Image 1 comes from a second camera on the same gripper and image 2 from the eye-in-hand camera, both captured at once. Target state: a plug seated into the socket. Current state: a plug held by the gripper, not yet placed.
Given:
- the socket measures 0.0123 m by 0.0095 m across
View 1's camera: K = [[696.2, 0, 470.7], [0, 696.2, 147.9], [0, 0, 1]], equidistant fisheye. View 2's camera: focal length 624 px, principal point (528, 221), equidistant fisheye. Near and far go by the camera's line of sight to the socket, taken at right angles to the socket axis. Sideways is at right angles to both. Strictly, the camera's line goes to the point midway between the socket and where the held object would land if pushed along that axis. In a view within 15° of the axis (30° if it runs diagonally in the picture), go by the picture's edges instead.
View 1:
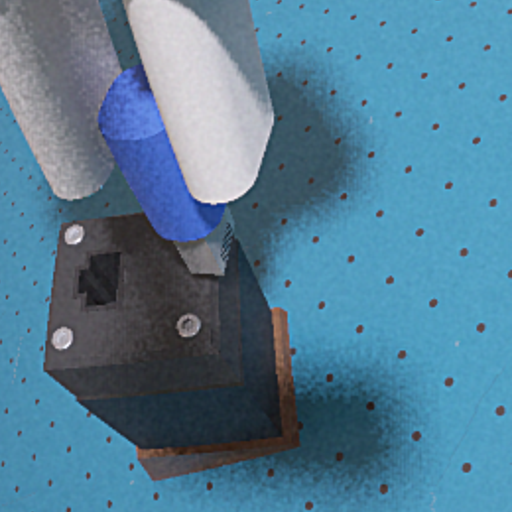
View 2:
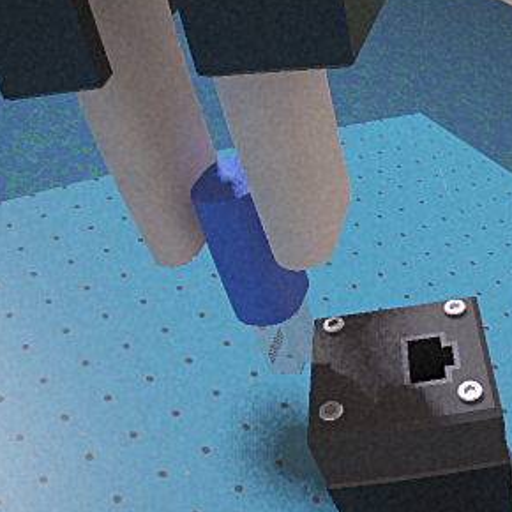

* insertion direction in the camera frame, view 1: [-0.03, 0.63, 0.77]
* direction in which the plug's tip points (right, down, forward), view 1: [-0.03, 0.63, 0.77]
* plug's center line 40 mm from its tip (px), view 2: (234, 184)
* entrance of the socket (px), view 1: (103, 278)

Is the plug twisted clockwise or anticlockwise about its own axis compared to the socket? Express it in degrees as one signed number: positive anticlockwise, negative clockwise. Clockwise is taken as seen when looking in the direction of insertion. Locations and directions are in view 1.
-12.0
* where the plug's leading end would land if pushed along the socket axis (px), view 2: (302, 375)
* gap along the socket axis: 6.5 mm

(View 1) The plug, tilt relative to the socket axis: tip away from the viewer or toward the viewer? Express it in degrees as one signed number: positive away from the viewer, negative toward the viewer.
0.0
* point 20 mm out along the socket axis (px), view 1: (62, 225)
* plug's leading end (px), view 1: (213, 248)
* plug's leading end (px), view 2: (293, 353)
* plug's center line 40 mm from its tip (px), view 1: (146, 106)
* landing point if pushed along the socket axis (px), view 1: (222, 265)
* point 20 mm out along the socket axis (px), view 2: (411, 286)
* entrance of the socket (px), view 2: (425, 359)
